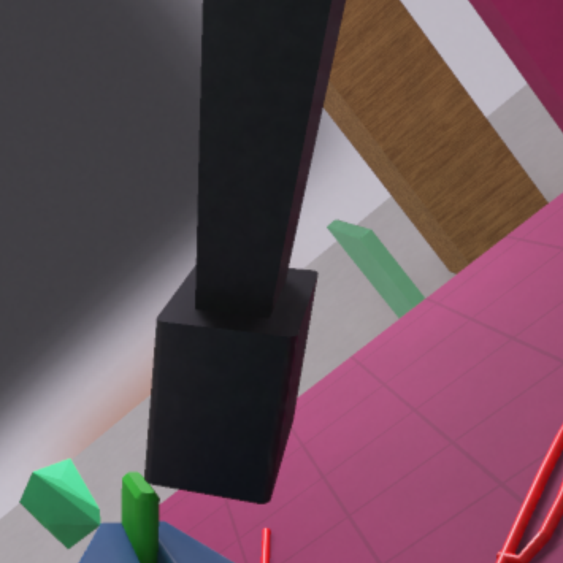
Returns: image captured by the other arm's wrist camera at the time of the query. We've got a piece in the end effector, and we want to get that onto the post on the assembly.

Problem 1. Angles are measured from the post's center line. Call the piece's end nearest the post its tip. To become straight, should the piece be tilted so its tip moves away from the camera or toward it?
It should be tilted so its tip moves toward the camera.
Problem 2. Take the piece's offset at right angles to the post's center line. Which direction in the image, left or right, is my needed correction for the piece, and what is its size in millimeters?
Left, 9.7 mm
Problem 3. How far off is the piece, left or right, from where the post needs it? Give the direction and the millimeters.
9.7 mm right
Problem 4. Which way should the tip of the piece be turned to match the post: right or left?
Right
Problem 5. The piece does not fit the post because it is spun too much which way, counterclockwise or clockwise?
clockwise
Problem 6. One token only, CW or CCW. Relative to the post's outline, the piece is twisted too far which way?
CW
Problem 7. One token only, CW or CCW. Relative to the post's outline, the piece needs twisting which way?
CCW
